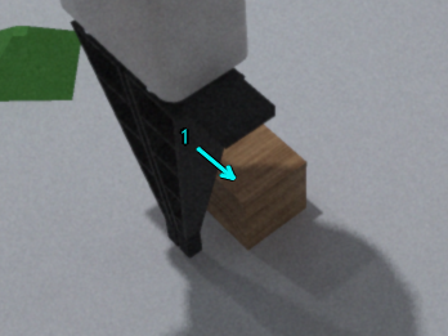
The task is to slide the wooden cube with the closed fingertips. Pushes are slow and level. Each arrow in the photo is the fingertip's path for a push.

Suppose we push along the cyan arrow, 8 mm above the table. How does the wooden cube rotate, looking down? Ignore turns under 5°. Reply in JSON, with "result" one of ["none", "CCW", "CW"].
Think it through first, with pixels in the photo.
The push goes from [198, 149] to [233, 177].
In the photo, it goes mostly right.
The center of mass is at [251, 183]. Projected to the push's height, it's at [252, 195].
The push's line passes through the center of mass.
Pushing right, through the center of mass, slides it with almost no turn.
Answer: {"result": "none"}
